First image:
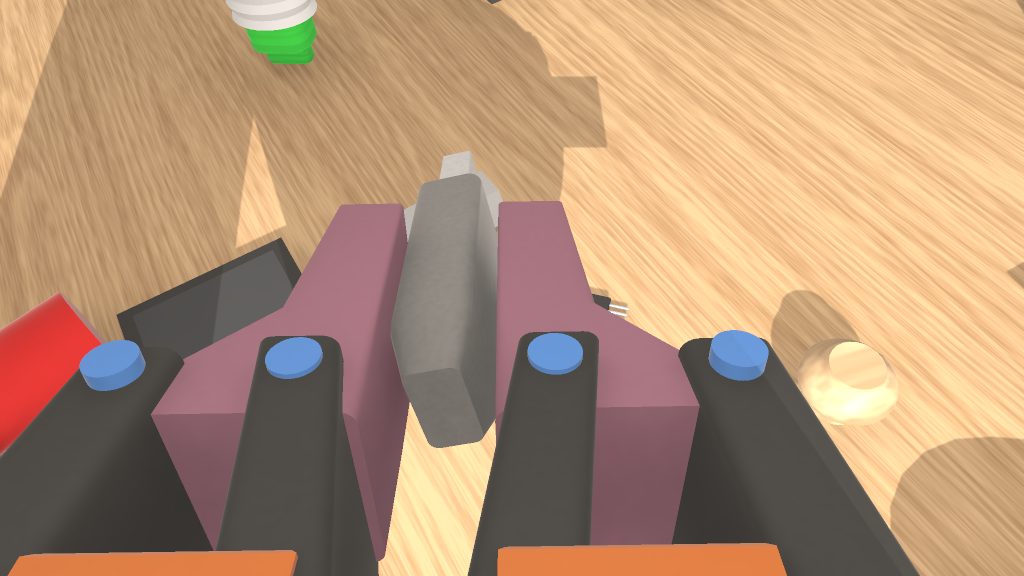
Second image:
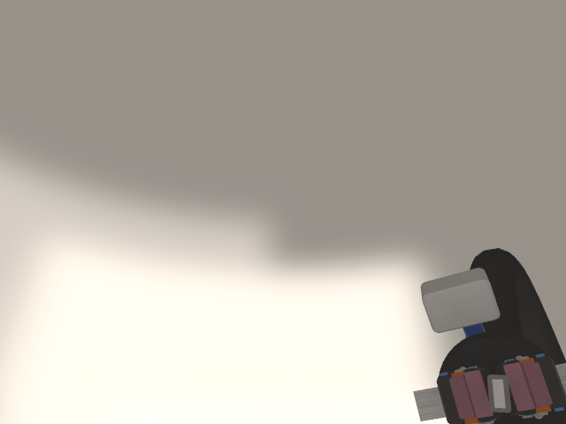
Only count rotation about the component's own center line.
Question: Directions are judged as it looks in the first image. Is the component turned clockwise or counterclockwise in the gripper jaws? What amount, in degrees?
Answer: 12° counterclockwise
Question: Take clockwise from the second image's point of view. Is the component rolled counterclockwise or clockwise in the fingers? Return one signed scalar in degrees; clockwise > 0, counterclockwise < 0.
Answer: +12
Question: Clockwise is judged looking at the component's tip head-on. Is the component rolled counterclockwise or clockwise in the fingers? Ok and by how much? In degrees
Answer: 12° clockwise
